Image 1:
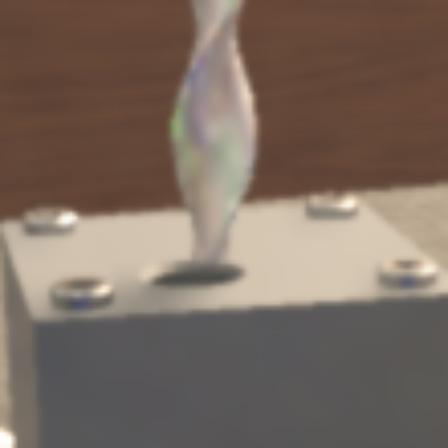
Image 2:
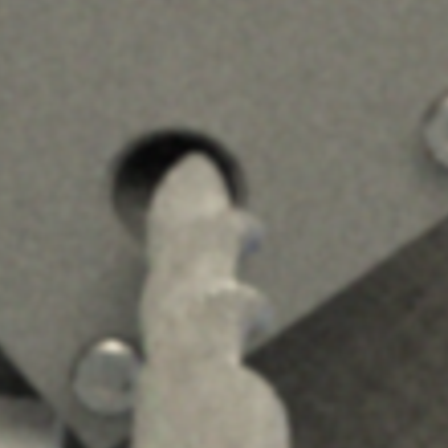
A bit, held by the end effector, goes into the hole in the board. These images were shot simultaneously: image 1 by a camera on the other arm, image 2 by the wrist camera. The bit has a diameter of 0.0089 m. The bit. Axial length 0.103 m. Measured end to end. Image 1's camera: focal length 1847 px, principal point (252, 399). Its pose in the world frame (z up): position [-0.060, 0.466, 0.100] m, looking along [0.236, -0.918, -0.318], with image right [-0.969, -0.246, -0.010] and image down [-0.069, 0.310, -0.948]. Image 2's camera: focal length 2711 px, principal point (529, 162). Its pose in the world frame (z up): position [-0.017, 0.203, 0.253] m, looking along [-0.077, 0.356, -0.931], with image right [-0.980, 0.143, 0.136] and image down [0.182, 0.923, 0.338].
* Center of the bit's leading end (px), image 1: (210, 257)
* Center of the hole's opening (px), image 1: (192, 273)
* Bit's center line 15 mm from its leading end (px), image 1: (214, 117)
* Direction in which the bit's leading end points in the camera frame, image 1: [-0.03, 0.98, 0.19]
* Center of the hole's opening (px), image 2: (174, 197)
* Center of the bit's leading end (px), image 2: (204, 207)
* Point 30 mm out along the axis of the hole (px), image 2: (180, 348)
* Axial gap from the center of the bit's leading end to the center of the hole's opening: 2.0 mm
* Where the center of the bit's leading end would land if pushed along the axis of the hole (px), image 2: (204, 198)
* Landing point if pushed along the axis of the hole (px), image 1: (211, 276)

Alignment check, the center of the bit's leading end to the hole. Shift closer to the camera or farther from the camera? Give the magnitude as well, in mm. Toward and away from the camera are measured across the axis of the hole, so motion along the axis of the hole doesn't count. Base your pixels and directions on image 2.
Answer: 0.3 mm closer

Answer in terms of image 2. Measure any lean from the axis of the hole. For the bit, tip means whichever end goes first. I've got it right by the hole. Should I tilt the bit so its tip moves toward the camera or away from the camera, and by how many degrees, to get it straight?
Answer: Tip toward the camera, 8°

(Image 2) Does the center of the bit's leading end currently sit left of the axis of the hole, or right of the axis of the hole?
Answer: Right

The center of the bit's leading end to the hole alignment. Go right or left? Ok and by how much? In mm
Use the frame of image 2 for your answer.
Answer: 2.3 mm left
